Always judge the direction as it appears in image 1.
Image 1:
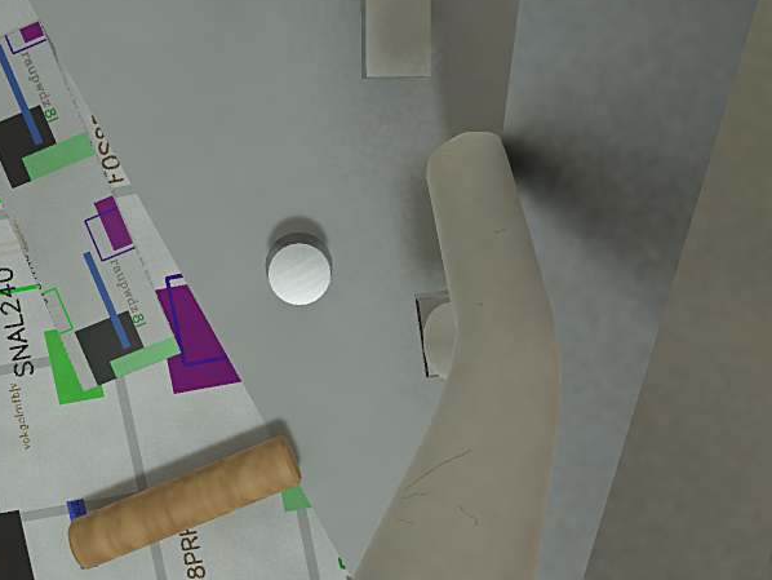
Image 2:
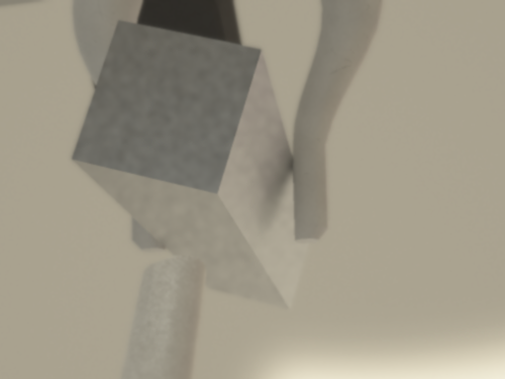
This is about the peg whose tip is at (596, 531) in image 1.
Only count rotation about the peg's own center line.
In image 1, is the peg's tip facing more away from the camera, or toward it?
Away

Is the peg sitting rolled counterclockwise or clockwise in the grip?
Counterclockwise

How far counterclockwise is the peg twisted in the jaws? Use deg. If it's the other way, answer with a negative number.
17
